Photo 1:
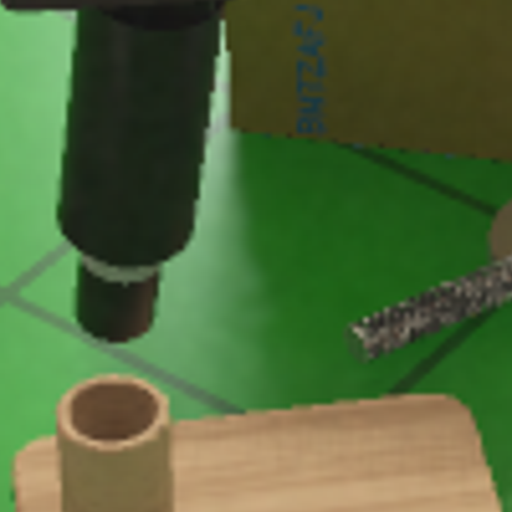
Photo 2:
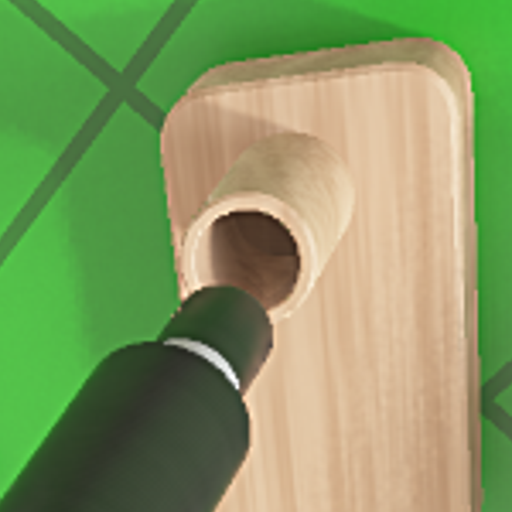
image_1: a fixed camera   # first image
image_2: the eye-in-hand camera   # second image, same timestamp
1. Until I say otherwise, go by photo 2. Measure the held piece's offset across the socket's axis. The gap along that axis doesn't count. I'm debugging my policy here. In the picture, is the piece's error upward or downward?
Downward
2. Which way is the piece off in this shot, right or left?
It's off to the right.
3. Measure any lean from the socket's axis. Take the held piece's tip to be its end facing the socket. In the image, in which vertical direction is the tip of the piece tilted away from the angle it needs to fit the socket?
Up
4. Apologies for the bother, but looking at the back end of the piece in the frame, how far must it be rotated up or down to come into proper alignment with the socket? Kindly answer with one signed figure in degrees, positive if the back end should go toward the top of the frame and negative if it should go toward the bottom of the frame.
+8°
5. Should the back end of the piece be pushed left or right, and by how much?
Right, 4°
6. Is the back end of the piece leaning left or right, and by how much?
Left, 4°
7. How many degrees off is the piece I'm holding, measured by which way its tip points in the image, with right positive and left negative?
4°
